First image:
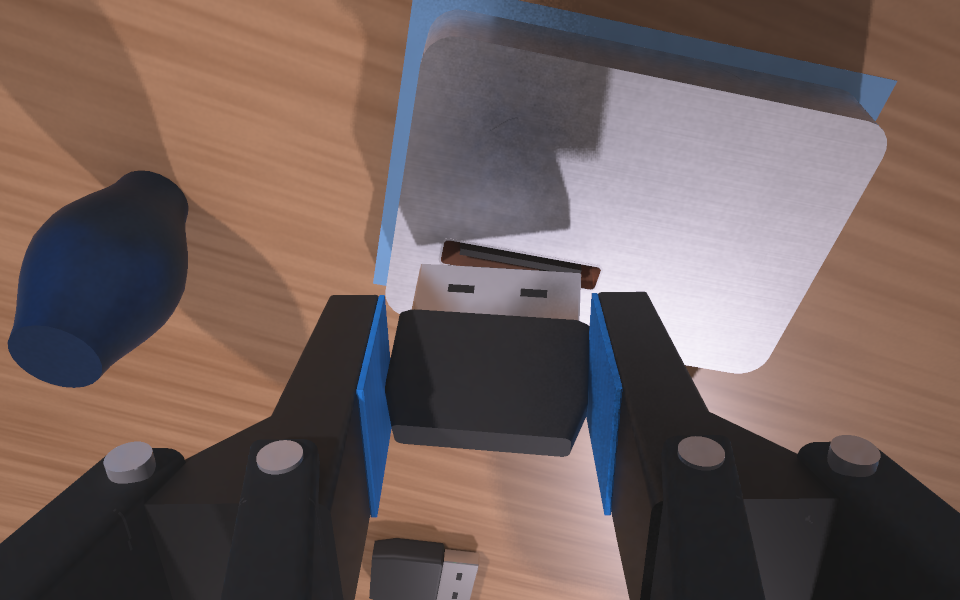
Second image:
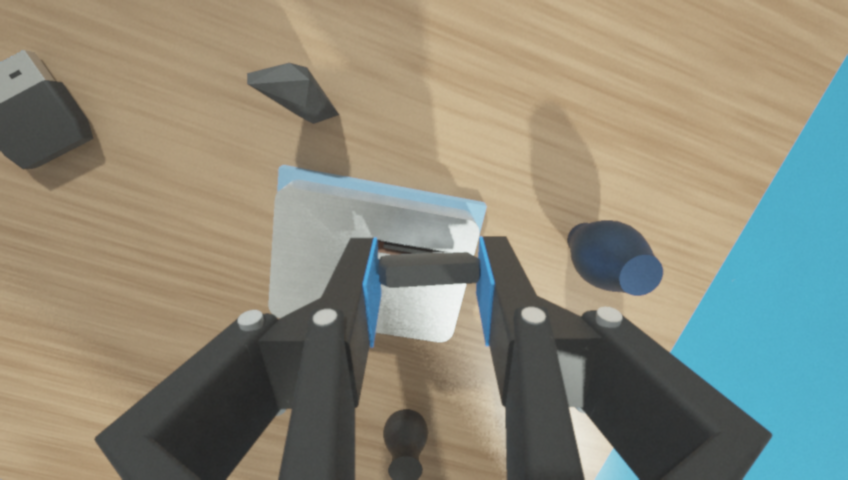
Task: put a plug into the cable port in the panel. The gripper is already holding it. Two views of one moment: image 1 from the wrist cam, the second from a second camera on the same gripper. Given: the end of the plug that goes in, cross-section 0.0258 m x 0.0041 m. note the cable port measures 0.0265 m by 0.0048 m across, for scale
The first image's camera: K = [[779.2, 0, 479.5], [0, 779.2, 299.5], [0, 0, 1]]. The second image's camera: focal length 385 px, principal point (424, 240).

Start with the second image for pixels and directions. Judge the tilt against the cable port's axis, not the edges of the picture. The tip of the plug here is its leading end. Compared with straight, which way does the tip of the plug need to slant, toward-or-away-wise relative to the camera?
Toward the camera
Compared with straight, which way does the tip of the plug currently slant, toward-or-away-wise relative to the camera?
Away from the camera
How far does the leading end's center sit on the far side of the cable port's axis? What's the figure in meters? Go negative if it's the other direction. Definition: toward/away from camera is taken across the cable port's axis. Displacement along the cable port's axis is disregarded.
0.001
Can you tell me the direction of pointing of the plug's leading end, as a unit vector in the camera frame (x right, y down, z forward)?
[-0.10, -0.10, 0.99]
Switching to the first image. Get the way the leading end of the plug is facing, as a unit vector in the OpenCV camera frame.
[0.11, -0.80, 0.59]
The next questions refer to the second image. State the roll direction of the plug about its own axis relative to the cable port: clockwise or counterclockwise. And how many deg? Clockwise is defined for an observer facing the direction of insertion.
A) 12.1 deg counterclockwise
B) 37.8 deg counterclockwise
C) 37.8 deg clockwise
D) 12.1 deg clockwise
A
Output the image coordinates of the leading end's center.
(422, 259)
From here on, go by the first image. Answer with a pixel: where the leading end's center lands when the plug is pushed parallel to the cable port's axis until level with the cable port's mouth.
(500, 260)
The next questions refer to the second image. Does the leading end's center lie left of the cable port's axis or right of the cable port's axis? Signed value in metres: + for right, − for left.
0.003
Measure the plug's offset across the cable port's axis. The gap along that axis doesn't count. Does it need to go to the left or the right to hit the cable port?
left
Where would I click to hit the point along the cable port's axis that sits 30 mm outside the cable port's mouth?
(412, 294)
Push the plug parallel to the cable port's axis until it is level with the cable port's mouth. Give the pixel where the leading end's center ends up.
(422, 254)
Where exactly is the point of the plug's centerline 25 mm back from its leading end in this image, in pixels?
(431, 272)
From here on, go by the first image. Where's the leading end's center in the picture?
(500, 275)
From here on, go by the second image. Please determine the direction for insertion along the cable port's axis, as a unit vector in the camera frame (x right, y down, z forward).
[-0.02, -0.36, 0.93]
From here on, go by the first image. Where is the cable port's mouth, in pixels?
(520, 265)
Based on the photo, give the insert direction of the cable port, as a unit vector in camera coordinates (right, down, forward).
[0.03, -0.61, 0.79]
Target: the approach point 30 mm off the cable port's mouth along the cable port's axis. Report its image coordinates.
(523, 391)
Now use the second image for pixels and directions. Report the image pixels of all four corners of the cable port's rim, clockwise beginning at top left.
(376, 239), (450, 252), (447, 264), (374, 251)
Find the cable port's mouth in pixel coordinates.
(412, 252)
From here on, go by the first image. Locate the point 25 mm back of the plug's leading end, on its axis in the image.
(484, 411)
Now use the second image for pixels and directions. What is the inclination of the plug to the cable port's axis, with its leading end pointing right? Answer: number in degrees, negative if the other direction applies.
-4.6
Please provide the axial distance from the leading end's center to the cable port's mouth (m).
0.004 m
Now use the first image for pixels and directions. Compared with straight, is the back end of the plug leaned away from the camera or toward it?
Away from the camera
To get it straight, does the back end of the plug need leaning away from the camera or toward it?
Toward the camera
